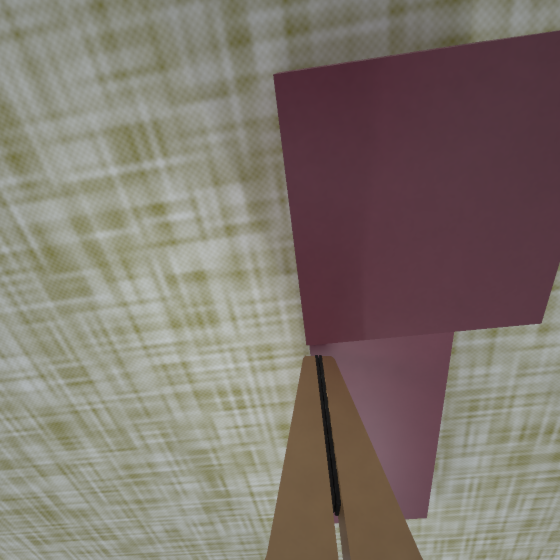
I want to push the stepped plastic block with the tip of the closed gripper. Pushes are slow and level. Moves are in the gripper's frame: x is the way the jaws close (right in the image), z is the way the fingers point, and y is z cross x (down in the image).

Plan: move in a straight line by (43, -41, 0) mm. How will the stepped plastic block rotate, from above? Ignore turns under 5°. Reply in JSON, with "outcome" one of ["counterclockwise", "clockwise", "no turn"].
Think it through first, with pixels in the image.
The push goes from (317, 360) to (545, 211).
In the image, it goes mostly right.
The center of mass is at (383, 317).
The push's line passes through the center of mass.
Pushing right, through the center of mass, slides it with almost no turn.
Answer: {"outcome": "no turn"}
